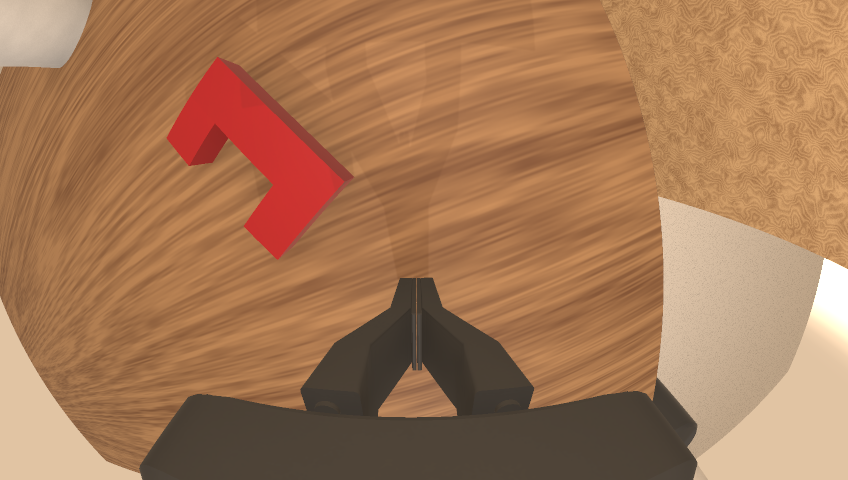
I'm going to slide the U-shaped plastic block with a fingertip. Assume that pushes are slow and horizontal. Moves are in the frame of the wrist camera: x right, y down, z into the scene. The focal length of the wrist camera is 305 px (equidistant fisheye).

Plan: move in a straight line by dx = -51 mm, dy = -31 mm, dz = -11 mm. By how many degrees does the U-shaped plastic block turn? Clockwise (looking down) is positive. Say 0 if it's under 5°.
11

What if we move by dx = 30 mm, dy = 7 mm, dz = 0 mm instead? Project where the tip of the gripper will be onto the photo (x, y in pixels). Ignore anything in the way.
[489, 318]
